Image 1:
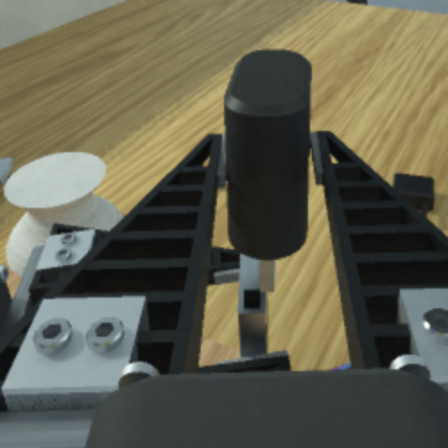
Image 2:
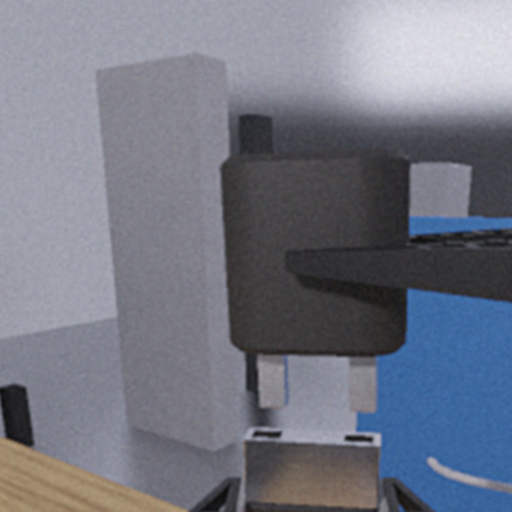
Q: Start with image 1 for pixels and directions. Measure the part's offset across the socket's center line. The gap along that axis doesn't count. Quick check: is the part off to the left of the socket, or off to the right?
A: It's off to the right.

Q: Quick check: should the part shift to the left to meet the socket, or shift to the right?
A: It should shift to the left.

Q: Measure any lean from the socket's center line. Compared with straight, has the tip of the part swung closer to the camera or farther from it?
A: closer

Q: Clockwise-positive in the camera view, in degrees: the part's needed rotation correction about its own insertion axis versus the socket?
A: -5.2°

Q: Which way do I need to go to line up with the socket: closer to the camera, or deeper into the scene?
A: Deeper into the scene.

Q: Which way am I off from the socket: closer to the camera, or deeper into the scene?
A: Closer to the camera.

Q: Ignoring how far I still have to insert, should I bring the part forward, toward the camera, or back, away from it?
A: I should bring it back.

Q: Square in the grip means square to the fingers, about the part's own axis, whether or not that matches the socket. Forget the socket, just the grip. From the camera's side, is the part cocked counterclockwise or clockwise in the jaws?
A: clockwise
